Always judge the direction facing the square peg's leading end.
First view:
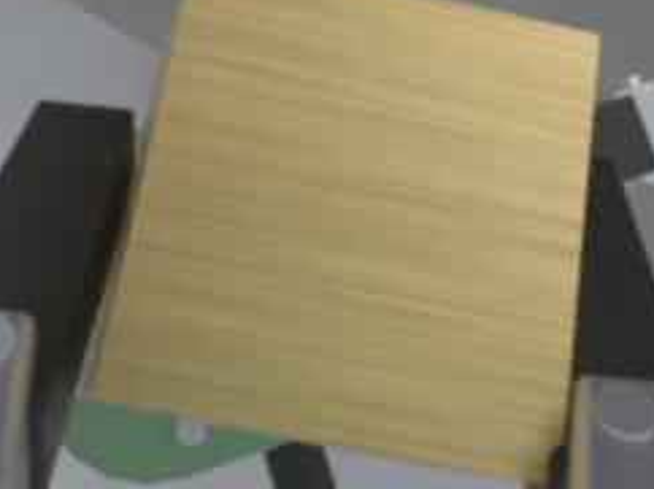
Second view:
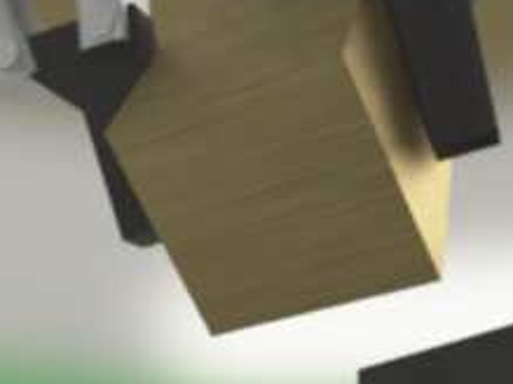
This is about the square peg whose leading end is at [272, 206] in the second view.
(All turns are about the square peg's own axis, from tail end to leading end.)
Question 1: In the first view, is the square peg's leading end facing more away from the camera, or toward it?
away
